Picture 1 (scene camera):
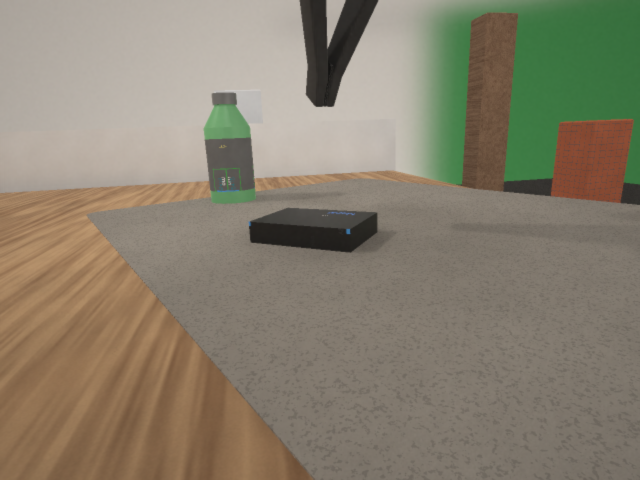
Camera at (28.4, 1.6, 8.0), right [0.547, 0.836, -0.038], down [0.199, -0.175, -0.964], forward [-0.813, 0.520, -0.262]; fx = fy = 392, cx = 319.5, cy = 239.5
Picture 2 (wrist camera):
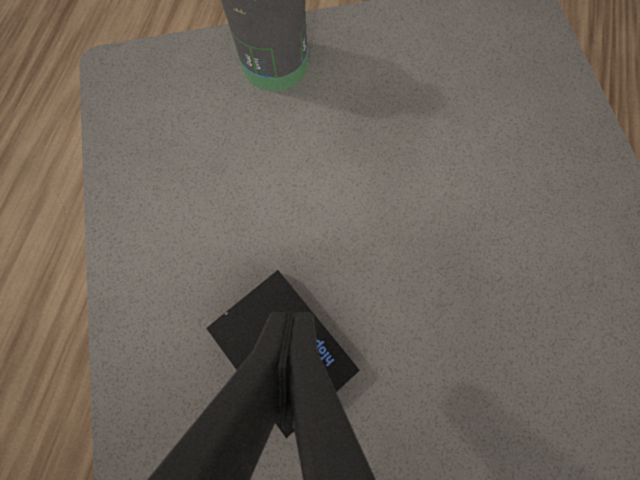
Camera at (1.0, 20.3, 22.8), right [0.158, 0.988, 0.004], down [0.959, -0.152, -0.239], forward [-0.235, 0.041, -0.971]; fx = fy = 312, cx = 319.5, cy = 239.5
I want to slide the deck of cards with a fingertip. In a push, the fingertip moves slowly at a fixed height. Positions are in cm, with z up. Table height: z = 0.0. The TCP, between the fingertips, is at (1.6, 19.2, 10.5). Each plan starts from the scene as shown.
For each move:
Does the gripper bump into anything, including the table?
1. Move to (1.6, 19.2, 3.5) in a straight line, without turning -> No
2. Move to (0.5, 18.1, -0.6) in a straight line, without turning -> Yes
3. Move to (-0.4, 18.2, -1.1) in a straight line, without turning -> Yes
